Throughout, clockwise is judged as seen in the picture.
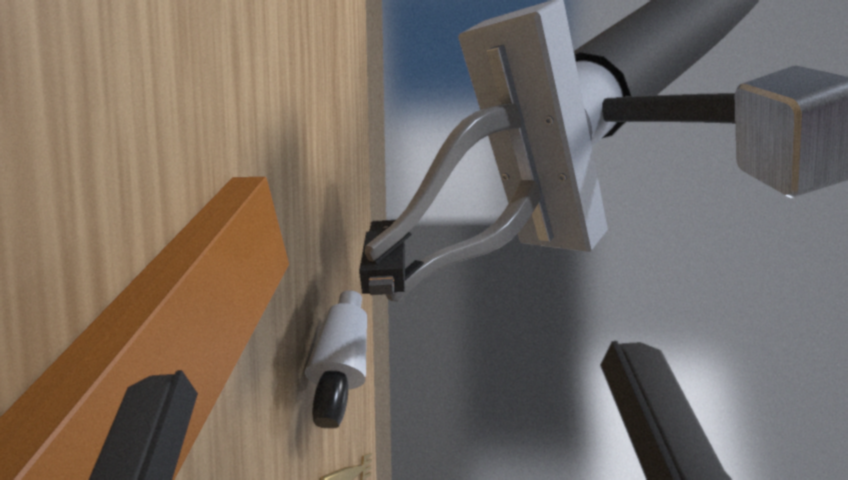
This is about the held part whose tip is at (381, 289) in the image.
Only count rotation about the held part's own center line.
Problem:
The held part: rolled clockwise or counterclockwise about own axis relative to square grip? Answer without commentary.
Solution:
Clockwise
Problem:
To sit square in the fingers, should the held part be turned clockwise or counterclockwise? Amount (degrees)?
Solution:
17 degrees counterclockwise
